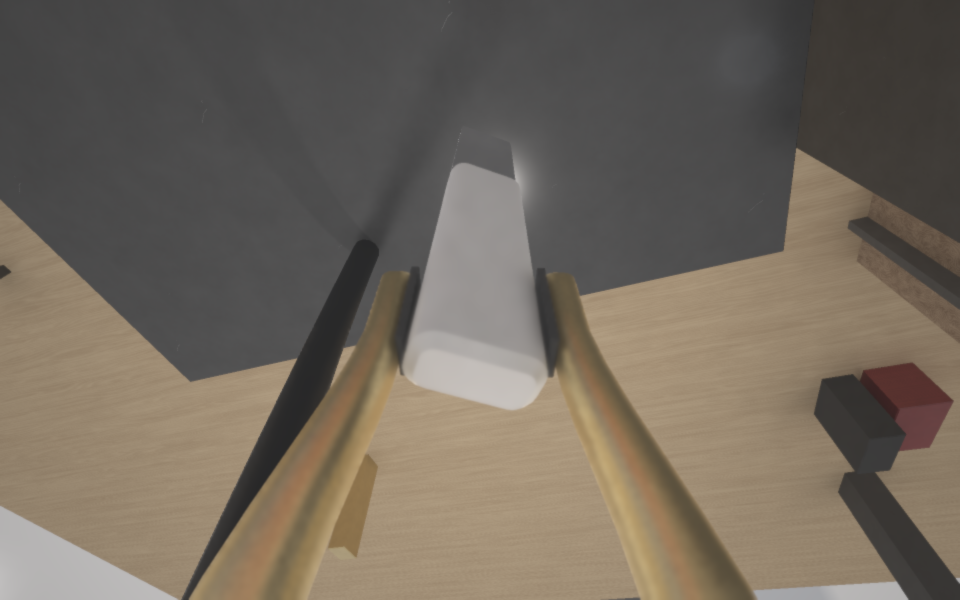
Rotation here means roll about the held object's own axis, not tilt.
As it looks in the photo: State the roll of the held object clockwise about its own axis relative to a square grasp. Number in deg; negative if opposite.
18
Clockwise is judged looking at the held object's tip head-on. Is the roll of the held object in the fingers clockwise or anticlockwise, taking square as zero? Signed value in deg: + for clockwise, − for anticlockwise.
-18
